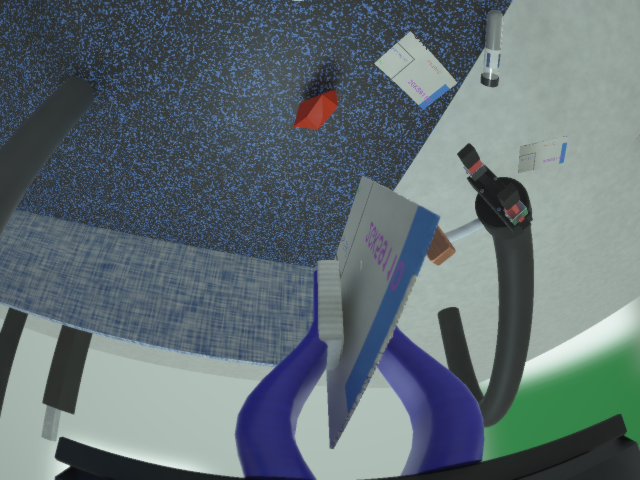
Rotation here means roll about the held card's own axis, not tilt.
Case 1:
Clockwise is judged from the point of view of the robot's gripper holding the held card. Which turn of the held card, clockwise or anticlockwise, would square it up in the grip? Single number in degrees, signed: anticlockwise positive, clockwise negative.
17.0
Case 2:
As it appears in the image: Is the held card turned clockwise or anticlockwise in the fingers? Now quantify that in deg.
clockwise, 17.0°
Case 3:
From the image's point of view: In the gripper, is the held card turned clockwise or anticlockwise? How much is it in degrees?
clockwise, 17.0°
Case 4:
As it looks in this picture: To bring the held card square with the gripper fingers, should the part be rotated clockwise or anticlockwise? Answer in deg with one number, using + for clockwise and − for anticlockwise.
-17.0
